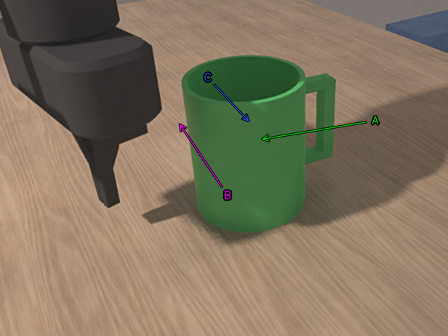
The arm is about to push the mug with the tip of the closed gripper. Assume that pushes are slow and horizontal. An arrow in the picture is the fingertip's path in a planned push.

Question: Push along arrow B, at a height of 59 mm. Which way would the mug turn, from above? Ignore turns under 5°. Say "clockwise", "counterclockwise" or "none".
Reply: clockwise
